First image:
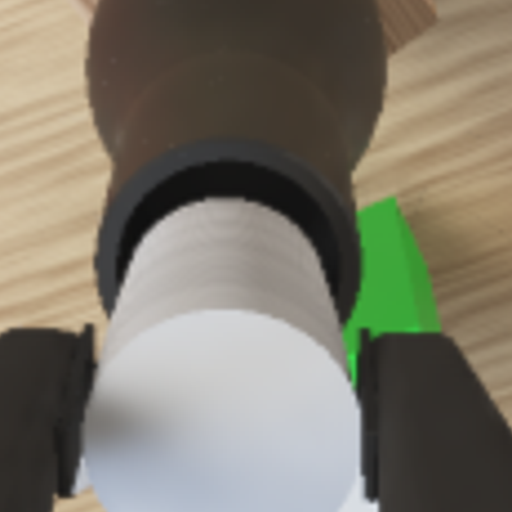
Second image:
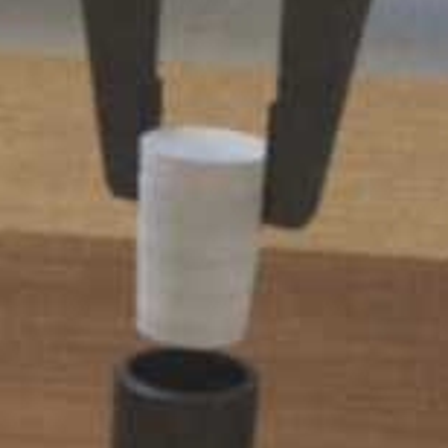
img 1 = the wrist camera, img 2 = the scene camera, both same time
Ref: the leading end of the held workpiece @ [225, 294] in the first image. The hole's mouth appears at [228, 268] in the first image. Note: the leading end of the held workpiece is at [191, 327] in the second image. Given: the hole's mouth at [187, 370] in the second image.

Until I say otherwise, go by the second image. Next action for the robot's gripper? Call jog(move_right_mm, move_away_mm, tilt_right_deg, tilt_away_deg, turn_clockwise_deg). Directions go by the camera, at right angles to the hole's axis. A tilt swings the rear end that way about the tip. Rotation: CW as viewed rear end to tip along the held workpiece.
jog(0.0, -0.3, 0, 0, 0)
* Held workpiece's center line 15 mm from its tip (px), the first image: [224, 371]
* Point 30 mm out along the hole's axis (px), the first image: [222, 427]
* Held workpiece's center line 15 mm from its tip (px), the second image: [200, 226]
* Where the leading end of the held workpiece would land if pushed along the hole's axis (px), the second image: [187, 369]
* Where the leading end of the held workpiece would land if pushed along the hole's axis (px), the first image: [226, 265]
